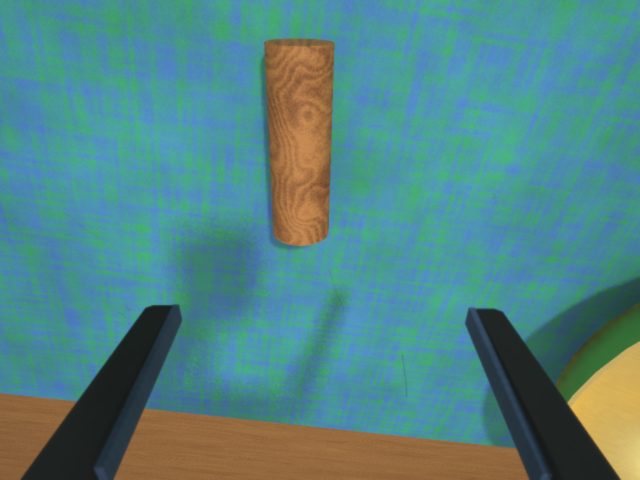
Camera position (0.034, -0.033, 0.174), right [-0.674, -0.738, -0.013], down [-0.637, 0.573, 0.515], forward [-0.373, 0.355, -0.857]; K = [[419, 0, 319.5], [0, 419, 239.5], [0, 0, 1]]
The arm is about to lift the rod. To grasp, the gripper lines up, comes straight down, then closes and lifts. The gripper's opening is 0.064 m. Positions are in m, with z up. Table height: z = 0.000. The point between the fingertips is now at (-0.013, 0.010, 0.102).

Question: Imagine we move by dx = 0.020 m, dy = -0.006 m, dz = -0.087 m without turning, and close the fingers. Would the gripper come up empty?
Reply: No.
